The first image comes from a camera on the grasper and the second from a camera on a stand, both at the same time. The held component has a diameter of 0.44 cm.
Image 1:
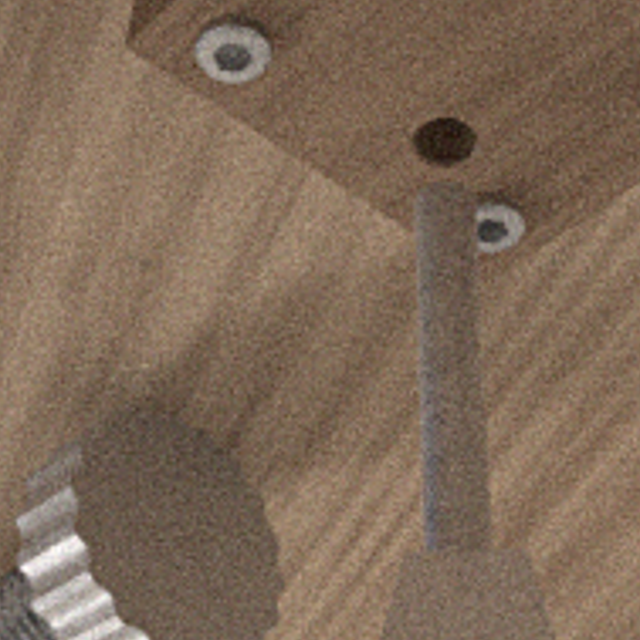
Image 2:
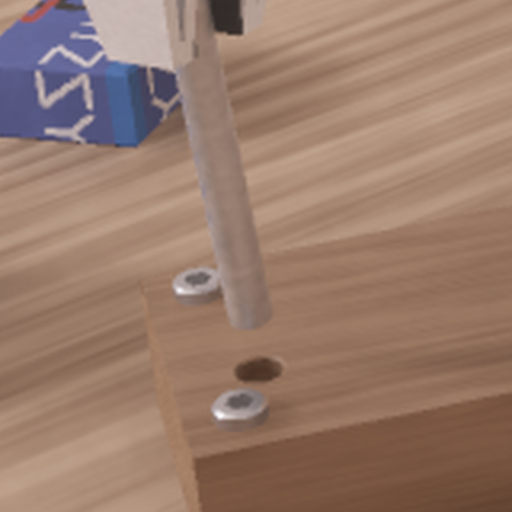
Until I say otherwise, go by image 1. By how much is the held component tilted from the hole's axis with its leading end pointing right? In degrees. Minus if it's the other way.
-1

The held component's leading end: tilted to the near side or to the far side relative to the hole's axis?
Near side

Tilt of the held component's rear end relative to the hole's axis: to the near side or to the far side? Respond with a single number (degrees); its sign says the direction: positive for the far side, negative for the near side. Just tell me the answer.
7

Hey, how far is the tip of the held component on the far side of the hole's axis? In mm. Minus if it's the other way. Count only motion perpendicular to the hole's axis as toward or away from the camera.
0.0
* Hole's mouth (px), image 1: (445, 143)
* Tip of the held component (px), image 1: (445, 197)
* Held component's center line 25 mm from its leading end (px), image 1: (456, 509)
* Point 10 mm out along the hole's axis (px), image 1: (447, 241)
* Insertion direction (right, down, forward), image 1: [-0.02, -0.81, 0.59]
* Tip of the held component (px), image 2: (251, 318)
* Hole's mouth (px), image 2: (259, 369)
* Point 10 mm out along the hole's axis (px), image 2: (247, 278)
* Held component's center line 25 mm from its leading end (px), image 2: (204, 97)
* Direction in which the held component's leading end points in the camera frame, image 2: [0.15, 0.88, 0.45]
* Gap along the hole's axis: 5.6 mm
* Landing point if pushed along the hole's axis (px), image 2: (258, 369)
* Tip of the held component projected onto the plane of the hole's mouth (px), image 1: (444, 143)
